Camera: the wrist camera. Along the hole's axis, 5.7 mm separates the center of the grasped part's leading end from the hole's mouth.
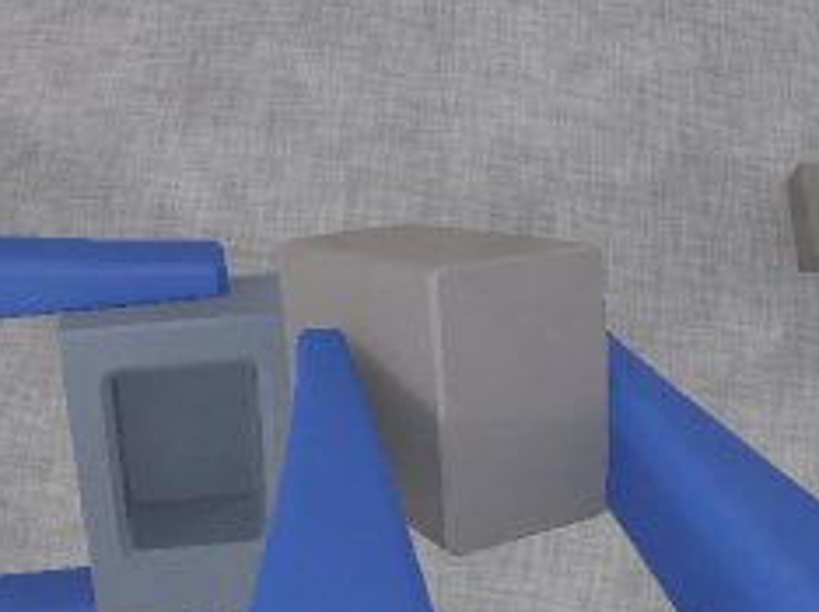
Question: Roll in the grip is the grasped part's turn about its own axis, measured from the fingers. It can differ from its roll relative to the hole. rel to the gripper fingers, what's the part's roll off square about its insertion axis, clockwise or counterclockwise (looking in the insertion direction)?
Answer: counterclockwise
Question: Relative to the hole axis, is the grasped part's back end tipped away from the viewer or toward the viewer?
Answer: Toward
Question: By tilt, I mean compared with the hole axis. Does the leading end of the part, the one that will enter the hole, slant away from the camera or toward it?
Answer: away
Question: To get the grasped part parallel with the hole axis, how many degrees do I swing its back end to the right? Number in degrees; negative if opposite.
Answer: -16
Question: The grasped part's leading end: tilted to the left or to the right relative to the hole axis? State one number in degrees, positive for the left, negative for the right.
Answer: 16
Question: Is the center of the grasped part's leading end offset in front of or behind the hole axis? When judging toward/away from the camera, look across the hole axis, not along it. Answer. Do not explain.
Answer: In front
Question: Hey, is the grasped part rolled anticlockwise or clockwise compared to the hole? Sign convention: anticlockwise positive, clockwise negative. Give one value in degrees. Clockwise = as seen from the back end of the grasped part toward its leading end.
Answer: 1
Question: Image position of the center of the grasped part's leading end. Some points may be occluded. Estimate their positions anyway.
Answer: (356, 337)
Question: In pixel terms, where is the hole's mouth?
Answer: (192, 465)
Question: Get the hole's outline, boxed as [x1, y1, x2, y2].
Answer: [108, 365, 269, 556]
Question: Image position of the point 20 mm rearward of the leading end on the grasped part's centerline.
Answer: (418, 360)
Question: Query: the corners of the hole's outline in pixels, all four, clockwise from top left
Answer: (108, 378), (259, 365), (269, 544), (131, 556)
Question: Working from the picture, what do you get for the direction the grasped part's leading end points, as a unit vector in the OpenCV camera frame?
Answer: [-0.28, -0.19, 0.94]
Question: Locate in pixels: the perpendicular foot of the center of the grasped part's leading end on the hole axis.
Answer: (193, 482)
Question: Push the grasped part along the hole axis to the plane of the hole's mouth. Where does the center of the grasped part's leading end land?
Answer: (349, 324)
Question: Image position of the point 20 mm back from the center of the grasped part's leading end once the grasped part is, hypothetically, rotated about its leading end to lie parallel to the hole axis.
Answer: (384, 393)
